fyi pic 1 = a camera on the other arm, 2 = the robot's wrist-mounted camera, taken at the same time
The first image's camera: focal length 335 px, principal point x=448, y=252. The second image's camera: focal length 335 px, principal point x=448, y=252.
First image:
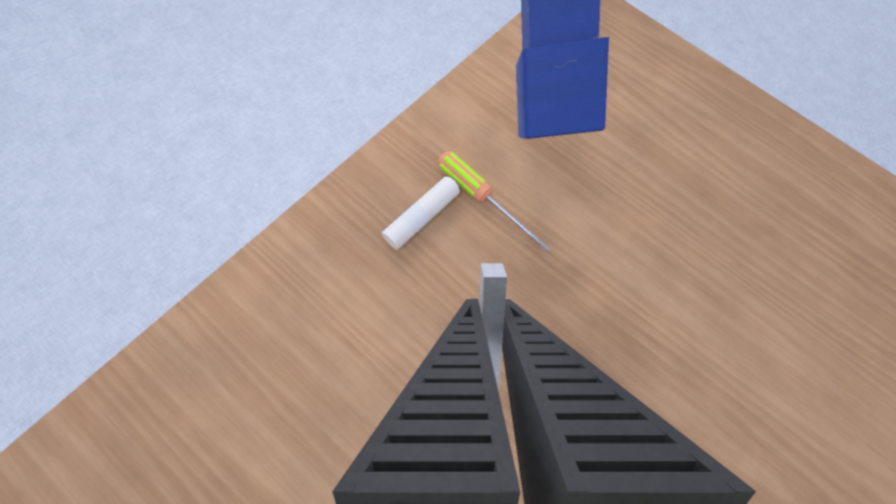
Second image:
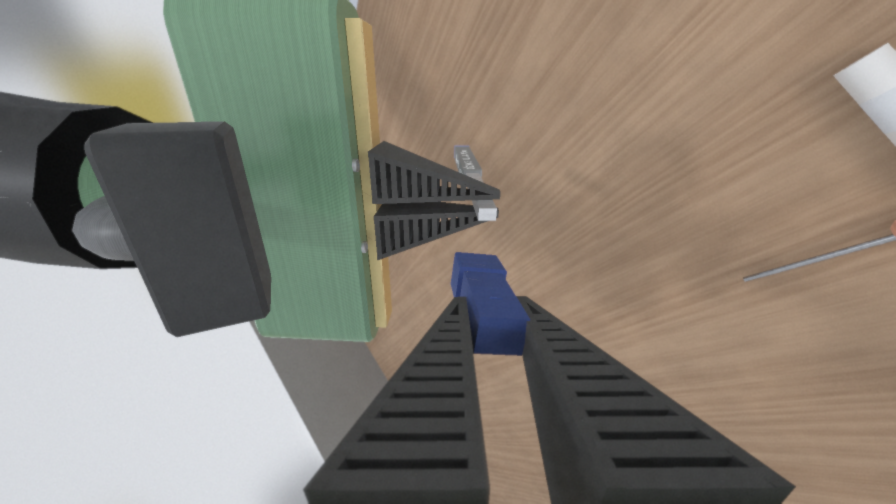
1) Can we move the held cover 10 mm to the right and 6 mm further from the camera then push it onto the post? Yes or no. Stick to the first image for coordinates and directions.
No. That move goes the wrong way. Swing the held cover's tail end 7 degrees to the right, pivoting on its leading end. Twist it 7 degrees anticlockwise, as seen from its tail end. Shift the held cover 10 mm to the left and 6 mm further from the camera. Then push it straight on.
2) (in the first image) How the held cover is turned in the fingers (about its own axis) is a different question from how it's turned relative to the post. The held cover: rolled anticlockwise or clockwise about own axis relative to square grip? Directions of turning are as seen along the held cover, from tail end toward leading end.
Clockwise
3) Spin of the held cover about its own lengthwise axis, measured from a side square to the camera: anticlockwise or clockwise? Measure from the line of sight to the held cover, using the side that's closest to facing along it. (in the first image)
Anticlockwise
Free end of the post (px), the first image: x=493, y=270
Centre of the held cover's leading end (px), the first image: x=556, y=134
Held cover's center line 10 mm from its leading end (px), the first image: x=556, y=68
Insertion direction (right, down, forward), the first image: [0.00, 0.92, 0.38]
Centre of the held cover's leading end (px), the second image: x=473, y=270
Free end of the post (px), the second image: x=487, y=214
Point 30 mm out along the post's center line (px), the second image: x=501, y=248
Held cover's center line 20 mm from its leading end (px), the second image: x=486, y=300
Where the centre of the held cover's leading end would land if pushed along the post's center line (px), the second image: x=465, y=233
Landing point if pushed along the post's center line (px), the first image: x=538, y=287
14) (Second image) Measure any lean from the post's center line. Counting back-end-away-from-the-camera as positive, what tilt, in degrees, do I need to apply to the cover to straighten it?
5 degrees
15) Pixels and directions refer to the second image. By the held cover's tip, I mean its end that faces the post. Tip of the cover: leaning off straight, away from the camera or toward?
Away
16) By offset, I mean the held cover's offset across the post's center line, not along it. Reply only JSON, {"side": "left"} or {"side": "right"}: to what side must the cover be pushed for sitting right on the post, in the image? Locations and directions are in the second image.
{"side": "right"}
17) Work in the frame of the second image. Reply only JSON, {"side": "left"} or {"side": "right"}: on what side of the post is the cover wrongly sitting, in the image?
{"side": "left"}
